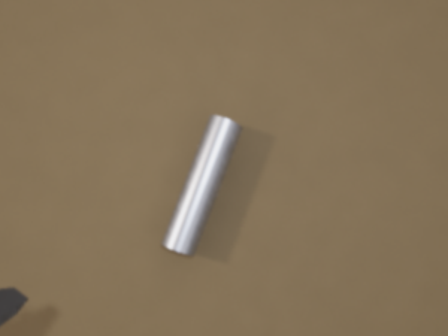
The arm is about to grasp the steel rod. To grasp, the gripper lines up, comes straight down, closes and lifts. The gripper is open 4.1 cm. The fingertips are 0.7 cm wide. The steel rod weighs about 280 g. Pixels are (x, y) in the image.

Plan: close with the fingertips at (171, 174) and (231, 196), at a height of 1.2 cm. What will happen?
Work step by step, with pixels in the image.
Way in: clear.
The fingers overlap it by 1.1 cm from their tips.
Width at the pads: 2.2 cm
Once gripped, the pads press on it about 5° from head-on.
Weight: about 280 g
Center of mass: (202, 185), 0.0 cm horizontally from the middle of where it's gripped
The pads can hold that.
Answer: It's held firmly, and lifts cleanly.
